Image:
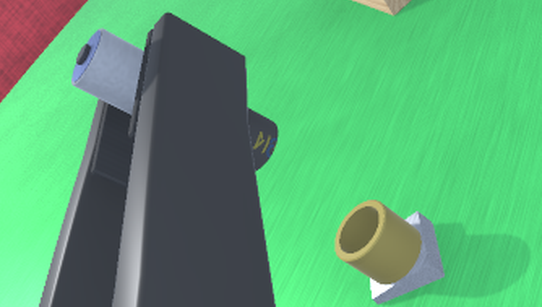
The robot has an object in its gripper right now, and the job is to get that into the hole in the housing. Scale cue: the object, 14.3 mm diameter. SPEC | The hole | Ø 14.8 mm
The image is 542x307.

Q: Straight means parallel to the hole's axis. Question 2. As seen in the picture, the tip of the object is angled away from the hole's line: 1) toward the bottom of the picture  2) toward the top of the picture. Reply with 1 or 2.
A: 2

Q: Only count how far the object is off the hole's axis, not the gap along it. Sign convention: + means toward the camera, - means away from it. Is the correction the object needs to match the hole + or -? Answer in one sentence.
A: The correction is +.

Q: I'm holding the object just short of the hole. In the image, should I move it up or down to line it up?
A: down

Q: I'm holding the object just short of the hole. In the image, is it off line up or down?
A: up

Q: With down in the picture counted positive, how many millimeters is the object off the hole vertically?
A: -3.0 mm

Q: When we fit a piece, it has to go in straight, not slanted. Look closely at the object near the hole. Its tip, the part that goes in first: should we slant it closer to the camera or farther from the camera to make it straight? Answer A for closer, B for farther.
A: A

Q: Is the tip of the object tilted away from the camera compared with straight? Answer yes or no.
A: yes

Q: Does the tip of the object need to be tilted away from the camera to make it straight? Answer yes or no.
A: no
